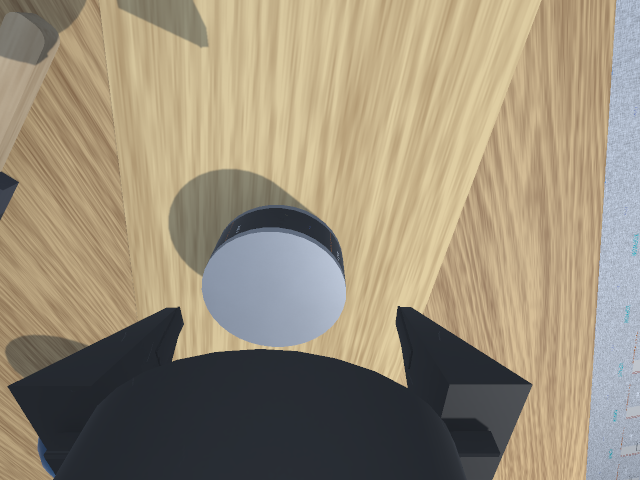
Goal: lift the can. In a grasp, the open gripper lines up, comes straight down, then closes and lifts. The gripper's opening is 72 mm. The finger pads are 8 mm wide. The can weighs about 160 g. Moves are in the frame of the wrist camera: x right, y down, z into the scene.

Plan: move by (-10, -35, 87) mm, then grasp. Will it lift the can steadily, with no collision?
No.

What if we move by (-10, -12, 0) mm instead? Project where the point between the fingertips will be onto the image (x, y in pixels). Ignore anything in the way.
(261, 278)

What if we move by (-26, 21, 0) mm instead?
(213, 377)

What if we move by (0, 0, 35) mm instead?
(296, 298)

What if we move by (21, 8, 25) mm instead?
(347, 322)
